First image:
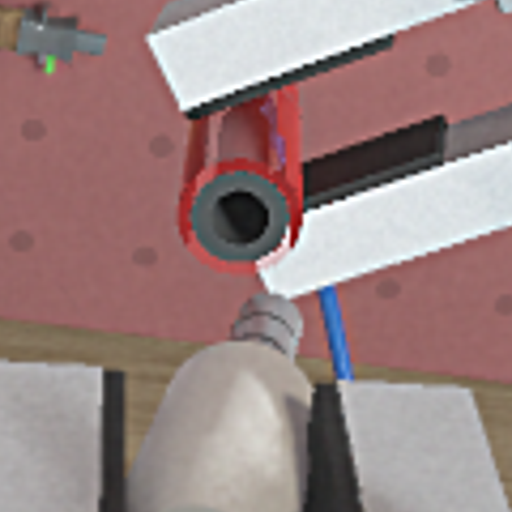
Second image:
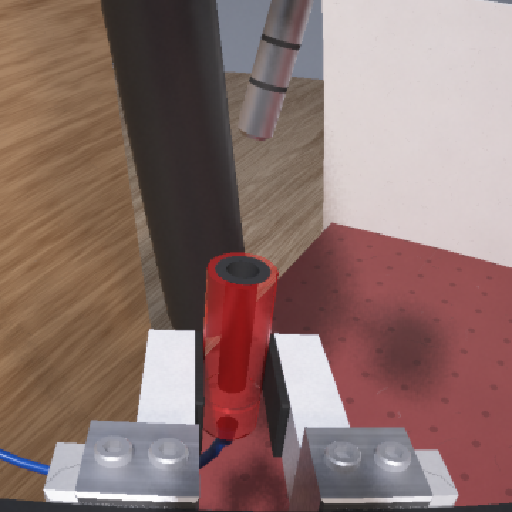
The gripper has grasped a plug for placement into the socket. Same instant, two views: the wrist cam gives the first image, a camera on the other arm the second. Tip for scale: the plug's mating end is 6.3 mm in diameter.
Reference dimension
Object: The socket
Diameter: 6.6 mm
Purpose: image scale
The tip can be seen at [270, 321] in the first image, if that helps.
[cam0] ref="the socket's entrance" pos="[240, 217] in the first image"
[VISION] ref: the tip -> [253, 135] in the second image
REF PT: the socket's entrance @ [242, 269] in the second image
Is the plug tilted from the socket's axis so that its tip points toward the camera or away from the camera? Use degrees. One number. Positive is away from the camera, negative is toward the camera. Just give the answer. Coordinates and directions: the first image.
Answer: 10
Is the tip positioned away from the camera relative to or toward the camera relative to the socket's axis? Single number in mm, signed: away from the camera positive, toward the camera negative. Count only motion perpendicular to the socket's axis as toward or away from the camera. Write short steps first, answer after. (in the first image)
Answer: The first image: tip at [270, 321], socket at [240, 217]
The second image: tip at [253, 135], socket at [242, 269]
Let g be the gap along the axis, d the offset away from the first image's camera, and s the offset to the right in the first image
s ≈ 3.6 mm
In the first image it looks 9.8 mm out along the axis: 0.38 g + 0.93 d - 0.02 s = 9.8
In the second image it looks 23.0 mm out along the axis: 0.86 g + 0.17 d - 0.48 s = 23.0
Solving: g = 29.0 mm, d = -1.2 mm
So: -1.2
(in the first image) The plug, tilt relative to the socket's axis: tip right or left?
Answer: Right
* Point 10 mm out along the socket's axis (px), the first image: [237, 252]
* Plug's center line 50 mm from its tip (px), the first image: [213, 502]
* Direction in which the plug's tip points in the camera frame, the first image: [0.21, -0.29, 0.93]
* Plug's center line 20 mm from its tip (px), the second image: [285, 23]
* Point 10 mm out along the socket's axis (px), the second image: [247, 224]
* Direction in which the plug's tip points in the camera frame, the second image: [-0.21, 0.76, 0.61]
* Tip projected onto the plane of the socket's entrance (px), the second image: [241, 279]
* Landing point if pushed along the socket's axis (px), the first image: [272, 210]
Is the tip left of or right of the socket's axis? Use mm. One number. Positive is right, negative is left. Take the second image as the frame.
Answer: -0.2
